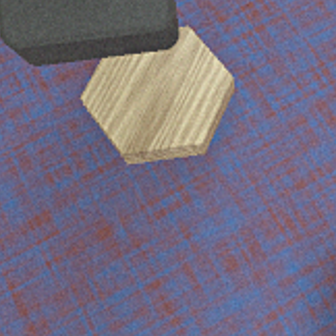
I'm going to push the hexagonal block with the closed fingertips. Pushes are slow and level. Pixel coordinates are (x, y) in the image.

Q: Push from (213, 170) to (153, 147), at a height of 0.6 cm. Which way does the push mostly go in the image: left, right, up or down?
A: left

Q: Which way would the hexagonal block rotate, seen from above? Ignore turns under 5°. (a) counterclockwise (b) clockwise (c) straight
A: b
